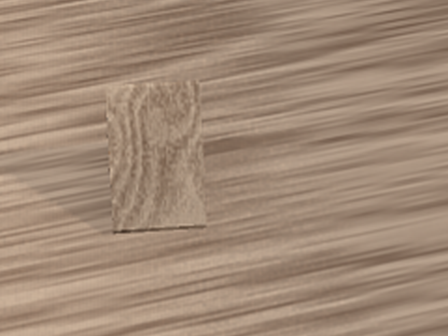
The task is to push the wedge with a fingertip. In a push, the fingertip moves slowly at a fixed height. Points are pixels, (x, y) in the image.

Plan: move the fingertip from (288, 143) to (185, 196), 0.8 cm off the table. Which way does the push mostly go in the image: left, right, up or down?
left

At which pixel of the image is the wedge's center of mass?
(154, 152)

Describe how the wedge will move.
It slides, and turns clockwise by about 25° (seen from above).
